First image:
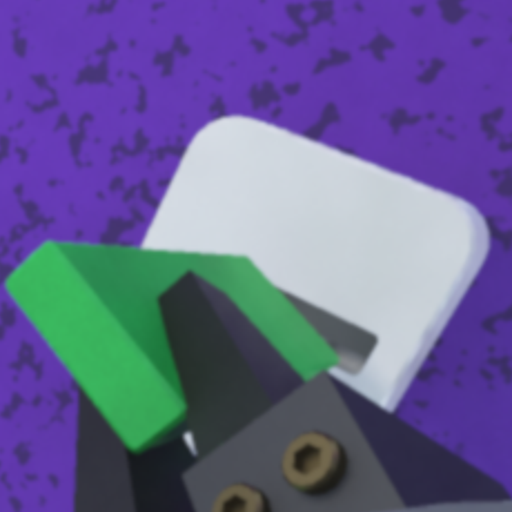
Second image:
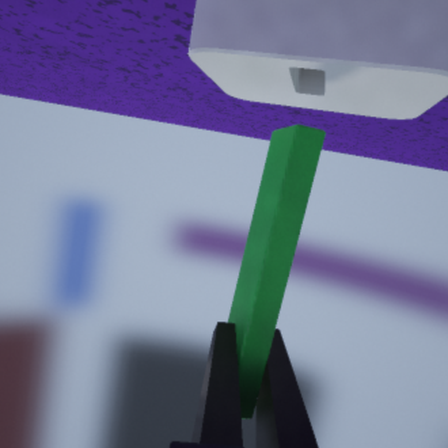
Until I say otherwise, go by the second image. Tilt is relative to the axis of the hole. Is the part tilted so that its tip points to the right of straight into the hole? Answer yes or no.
yes
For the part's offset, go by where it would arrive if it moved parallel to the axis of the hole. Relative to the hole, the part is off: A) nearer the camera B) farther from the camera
B
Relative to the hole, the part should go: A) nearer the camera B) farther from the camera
A
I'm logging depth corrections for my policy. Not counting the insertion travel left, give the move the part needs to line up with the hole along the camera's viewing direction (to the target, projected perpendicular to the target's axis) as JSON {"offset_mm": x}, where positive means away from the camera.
{"offset_mm": -3}
